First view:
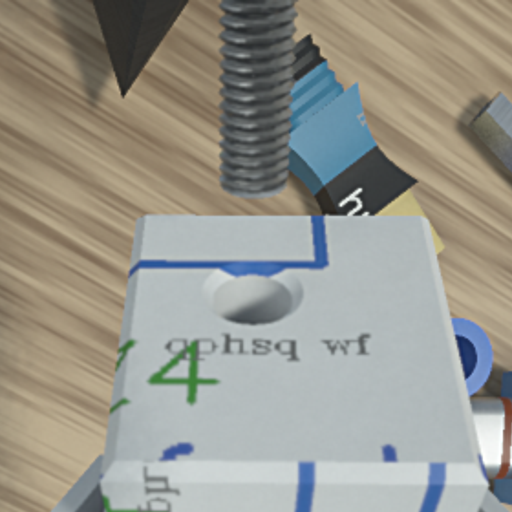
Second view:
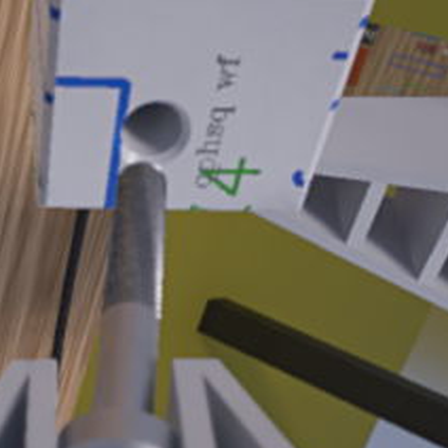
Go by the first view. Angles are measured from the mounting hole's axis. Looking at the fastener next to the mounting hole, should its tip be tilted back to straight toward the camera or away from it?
Its tip should be tilted back away from the camera.

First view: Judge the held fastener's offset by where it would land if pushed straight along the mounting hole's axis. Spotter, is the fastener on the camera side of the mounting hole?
No

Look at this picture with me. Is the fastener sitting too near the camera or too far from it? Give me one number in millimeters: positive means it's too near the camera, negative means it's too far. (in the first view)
-2 mm
